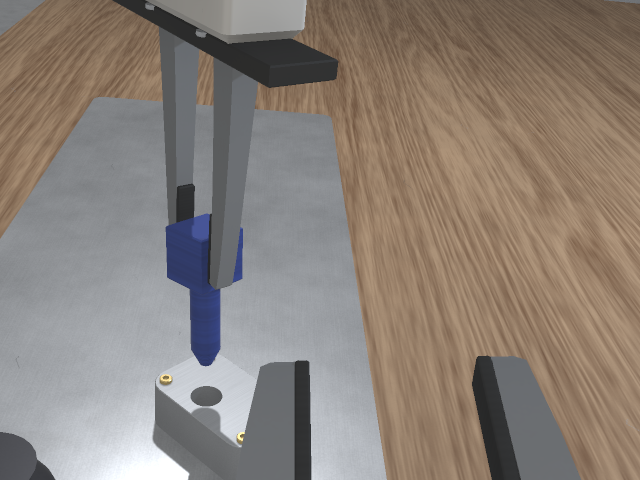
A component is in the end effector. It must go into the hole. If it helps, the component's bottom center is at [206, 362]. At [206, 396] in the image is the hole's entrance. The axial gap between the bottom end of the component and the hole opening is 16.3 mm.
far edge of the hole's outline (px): [206, 385]
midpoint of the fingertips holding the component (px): [199, 266]
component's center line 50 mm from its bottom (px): [204, 245]
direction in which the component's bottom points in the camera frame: [-0.05, 0.92, 0.39]
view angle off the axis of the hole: 50 deg
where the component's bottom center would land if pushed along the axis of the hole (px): [204, 395]
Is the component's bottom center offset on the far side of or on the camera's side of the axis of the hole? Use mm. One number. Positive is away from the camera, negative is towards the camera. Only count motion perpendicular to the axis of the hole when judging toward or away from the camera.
0.3
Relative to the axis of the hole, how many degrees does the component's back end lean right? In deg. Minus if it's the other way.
-2
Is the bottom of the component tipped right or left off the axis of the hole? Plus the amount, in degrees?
right, 2 deg
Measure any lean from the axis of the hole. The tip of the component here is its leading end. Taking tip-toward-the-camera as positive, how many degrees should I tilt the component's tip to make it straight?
-6 degrees
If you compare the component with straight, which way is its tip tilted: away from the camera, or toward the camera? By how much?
Toward the camera, 6 degrees
